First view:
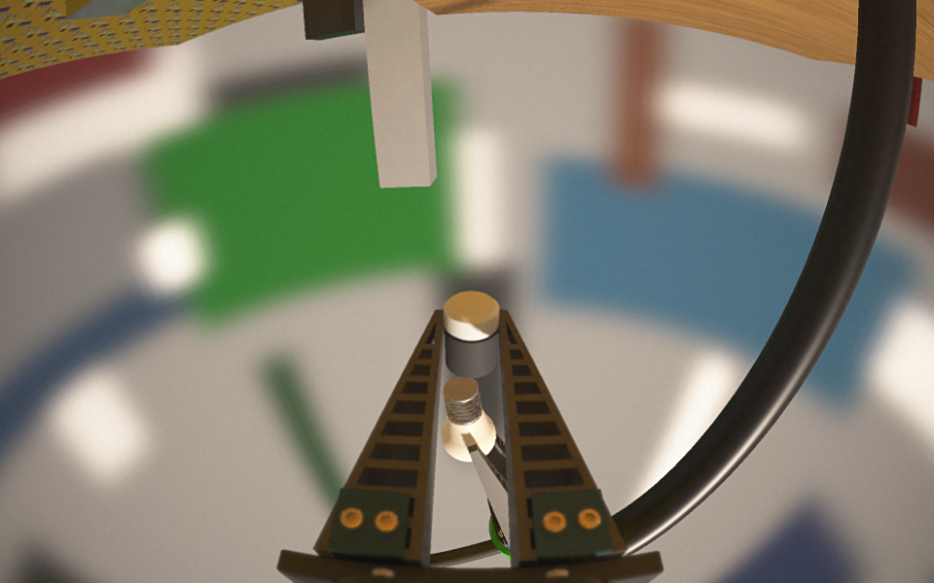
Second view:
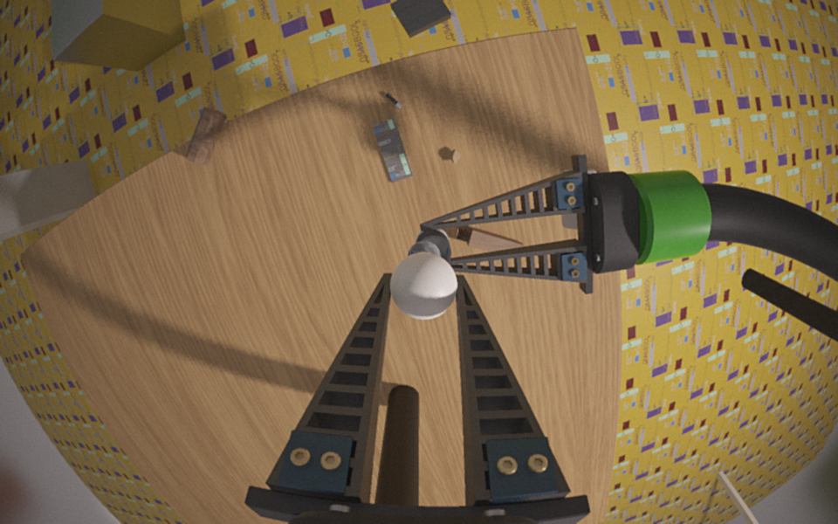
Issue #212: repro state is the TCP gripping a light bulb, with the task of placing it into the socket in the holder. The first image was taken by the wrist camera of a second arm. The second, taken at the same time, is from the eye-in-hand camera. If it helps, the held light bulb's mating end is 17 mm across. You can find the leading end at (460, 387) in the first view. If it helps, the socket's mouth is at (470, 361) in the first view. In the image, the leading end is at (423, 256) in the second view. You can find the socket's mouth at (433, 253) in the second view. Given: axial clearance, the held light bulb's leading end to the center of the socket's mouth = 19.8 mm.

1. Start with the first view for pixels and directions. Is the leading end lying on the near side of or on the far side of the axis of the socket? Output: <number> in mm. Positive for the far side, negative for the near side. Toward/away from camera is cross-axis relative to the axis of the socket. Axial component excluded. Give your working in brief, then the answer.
The first view: leading end at (460, 387), socket at (470, 361)
The second view: leading end at (423, 256), socket at (433, 253)
Let g be the gap along the axis, d the offset away from the first view's camera, and s the offset to the right in the first view
s ≈ -4.3 mm
In the first view it looks 12.1 mm out along the axis: 0.75 g - 0.66 d - 0.01 s = 12.1
In the second view it looks -4.7 mm across the axis (right is positive): -1.0 d + 0.07 s = -4.7
Solving: g = 19.9 mm, d = 4.4 mm
Answer: 4.4
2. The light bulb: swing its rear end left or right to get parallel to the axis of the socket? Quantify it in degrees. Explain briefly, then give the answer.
Leading end at (460, 387)
30 mm back along its center line: (467, 428)
If it were straight, that would be at (461, 429)
The difference has a component of 6.4 px right
At about 2.0 px/mm, that's 6.4 / 2.0 = 3.2 mm
Its rear end leans asin(3.2 / 30) = 6° that way, so its leading end points left
Answer: left, 6°
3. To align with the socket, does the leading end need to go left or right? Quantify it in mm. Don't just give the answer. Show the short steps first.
Leading end at (460, 387), socket at (470, 361)
Gap along the axis ≈ 19.8 mm
Pushed straight in, it lands at (460, 354)
Its miss has a component of 10.2 px left
Scale that way ≈ 2.4 px/mm
Offset = 10.2 / 2.4 = 4.2 mm
Answer: right, 4.2 mm
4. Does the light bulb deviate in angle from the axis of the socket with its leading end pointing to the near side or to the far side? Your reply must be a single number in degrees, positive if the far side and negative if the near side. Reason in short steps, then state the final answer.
Leading end at (460, 387)
30 mm back along its center line: (467, 428)
If it were straight, that would be at (461, 429)
The difference has a component of 0.6 px to the far side
At about 1.51 px/mm, that's 0.6 / 1.51 = 0.4 mm
Its rear end leans asin(0.4 / 30) = 1° that way, so its leading end points to the near side
Answer: -1
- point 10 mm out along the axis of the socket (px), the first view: (470, 378)
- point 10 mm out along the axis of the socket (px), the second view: (433, 258)
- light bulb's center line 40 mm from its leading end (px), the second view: (423, 291)
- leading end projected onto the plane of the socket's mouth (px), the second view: (424, 247)
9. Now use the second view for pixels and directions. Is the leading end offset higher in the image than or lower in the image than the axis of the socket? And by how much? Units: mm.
higher, 3.6 mm
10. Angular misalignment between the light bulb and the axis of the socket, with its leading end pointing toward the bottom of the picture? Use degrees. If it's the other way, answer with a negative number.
-6
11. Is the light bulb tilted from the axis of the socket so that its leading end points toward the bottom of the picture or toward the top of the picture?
up
